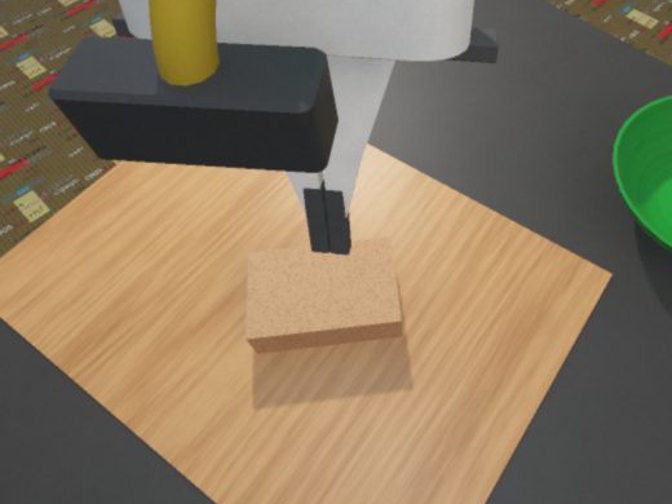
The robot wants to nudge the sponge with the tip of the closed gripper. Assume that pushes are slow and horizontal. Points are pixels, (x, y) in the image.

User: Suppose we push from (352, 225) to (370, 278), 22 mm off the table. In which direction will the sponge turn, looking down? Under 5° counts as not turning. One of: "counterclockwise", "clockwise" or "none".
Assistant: clockwise
